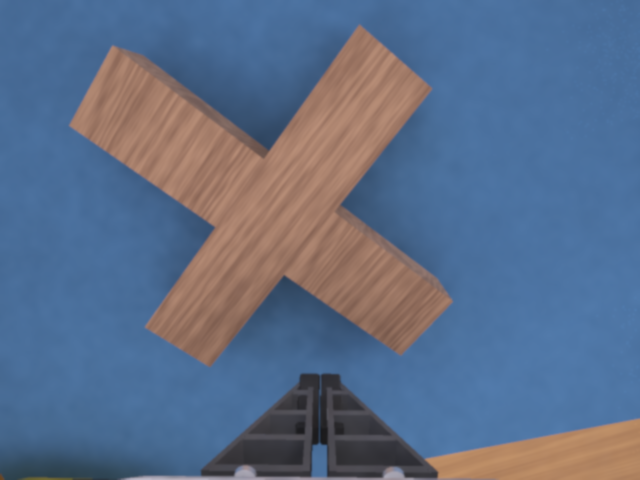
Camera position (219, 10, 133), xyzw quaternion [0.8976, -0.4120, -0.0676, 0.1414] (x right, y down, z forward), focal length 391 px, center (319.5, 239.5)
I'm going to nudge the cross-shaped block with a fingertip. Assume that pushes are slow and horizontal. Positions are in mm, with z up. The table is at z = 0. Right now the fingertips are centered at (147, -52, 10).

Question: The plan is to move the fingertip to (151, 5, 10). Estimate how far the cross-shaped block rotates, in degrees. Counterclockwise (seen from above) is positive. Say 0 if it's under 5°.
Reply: -25
